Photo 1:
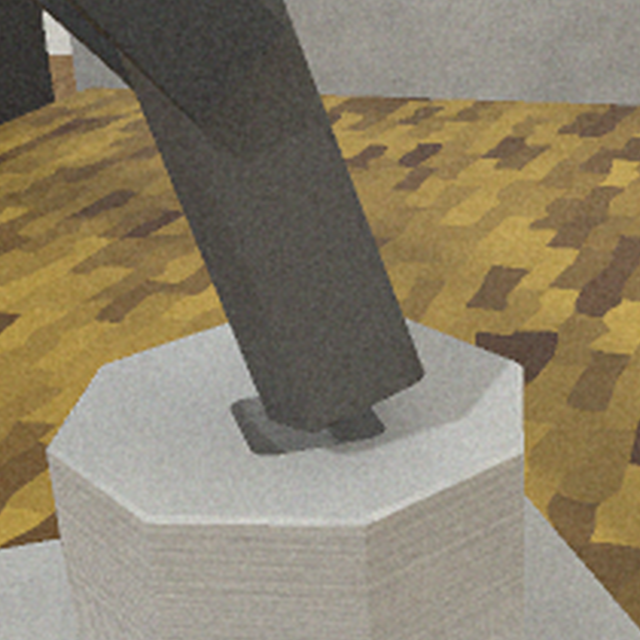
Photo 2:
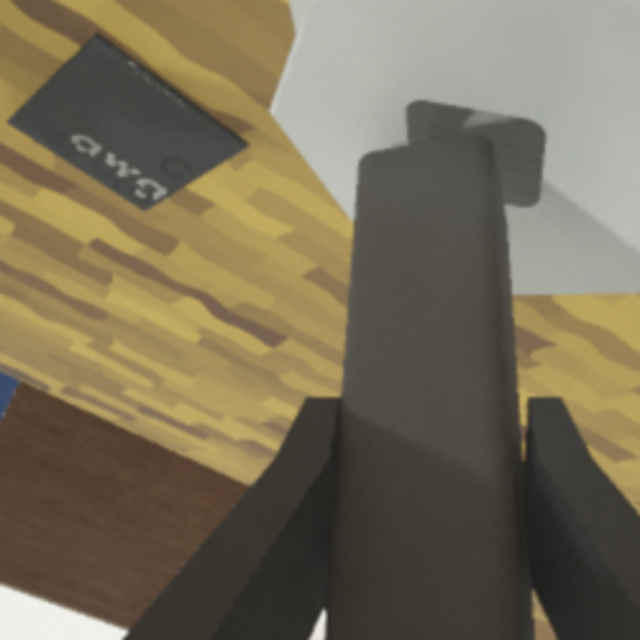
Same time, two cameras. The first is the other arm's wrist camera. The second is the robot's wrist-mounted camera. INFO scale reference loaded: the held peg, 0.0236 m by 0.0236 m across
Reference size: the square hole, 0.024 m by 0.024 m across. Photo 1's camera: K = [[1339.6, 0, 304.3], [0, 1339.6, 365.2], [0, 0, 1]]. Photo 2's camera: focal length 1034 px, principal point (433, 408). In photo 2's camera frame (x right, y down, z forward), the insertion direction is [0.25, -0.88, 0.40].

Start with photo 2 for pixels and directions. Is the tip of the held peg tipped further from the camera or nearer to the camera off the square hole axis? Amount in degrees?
Further, 17 degrees
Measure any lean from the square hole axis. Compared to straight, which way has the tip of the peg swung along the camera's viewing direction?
Away from the camera
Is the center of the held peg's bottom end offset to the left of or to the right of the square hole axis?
Left
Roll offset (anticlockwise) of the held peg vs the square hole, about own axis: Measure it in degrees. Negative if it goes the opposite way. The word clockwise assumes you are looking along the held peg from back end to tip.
11
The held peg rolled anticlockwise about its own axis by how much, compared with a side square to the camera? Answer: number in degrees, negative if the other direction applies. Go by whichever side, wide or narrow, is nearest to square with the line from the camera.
11
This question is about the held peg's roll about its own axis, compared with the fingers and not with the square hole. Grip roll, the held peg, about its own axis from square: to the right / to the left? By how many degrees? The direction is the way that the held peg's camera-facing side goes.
Left, 11 degrees
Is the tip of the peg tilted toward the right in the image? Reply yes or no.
no
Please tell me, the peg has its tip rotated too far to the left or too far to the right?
Too far to the left.
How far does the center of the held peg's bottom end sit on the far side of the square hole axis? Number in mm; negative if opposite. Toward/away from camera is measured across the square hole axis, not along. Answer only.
7
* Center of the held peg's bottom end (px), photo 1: (346, 399)
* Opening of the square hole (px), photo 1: (305, 417)
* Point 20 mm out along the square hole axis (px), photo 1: (297, 313)
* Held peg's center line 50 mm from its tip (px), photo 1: (238, 126)
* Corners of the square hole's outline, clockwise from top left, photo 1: (226, 401), (351, 380), (390, 434), (254, 459)
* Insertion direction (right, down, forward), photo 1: [0.07, 0.91, 0.41]
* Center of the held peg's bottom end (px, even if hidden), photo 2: (434, 195)
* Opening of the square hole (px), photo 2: (475, 156)
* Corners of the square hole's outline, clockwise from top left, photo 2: (404, 96), (548, 122), (538, 210), (411, 186)
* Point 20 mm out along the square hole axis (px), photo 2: (446, 251)
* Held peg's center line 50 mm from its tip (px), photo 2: (435, 416)
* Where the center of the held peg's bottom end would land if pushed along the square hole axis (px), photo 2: (442, 172)
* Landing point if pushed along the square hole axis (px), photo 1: (347, 426)
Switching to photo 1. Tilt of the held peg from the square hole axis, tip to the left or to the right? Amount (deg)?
Right, 17 degrees
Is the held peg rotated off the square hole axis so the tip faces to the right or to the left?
Right
